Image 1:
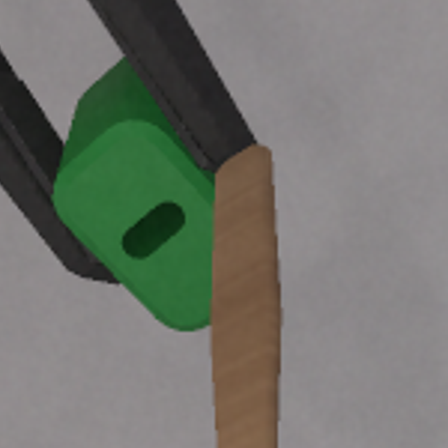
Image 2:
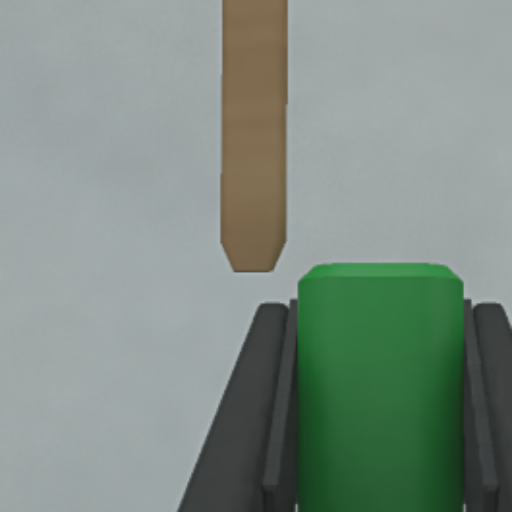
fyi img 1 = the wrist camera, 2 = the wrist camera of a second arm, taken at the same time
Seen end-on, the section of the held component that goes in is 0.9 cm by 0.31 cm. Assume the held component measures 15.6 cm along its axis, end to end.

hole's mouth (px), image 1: [153, 230]
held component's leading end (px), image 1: [243, 157]
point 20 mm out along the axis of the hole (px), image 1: [147, 283]
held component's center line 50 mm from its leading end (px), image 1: [245, 294]
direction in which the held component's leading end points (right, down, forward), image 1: [-0.02, -0.53, 0.84]
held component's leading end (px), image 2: [253, 271]
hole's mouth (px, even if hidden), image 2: [384, 276]
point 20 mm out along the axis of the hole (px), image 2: [384, 127]
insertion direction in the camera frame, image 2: [0.00, 1.00, -0.06]
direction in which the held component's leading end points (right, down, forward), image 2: [0.00, 1.00, -0.06]
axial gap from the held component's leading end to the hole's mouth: 1 mm
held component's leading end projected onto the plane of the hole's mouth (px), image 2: [253, 276]
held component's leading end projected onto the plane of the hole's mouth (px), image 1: [243, 156]
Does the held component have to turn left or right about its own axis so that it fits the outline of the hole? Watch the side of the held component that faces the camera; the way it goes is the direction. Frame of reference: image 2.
right
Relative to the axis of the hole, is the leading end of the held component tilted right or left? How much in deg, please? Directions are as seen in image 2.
0°
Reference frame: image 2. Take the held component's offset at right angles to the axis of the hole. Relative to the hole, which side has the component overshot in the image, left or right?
Left
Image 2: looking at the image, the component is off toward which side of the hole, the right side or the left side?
the left side
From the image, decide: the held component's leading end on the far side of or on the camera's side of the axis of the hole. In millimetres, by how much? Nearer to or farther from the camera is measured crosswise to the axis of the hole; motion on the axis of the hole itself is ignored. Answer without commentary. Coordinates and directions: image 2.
far side, 1 mm
